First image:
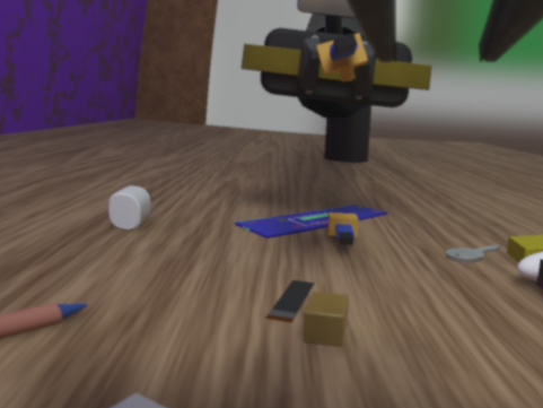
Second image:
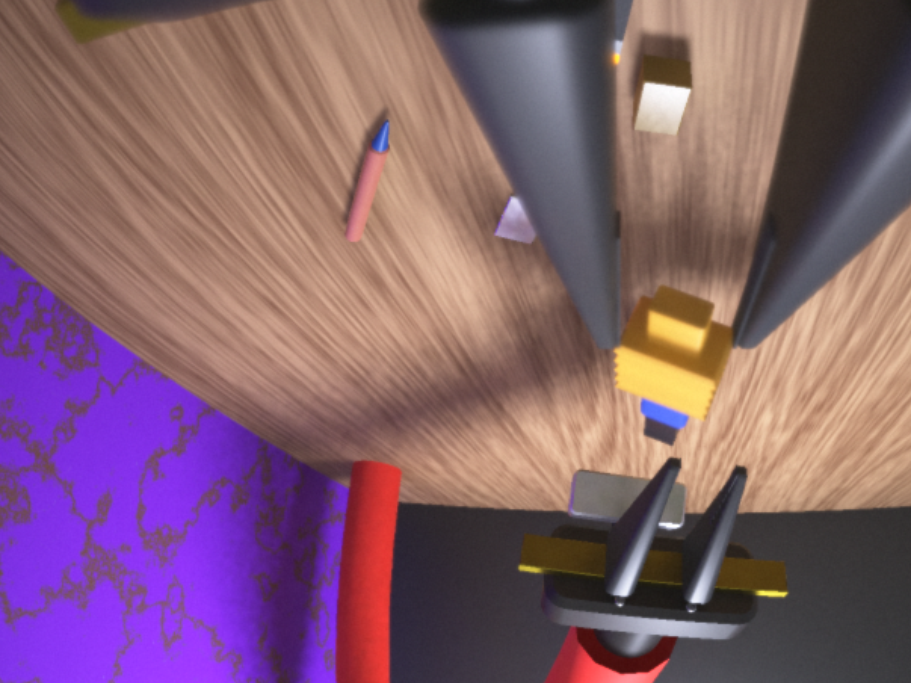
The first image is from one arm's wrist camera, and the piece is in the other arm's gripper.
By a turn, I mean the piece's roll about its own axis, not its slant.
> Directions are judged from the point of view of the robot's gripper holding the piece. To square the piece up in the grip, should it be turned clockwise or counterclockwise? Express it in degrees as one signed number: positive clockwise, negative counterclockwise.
-23
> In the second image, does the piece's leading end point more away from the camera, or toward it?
Away
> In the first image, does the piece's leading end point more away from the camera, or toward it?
Toward
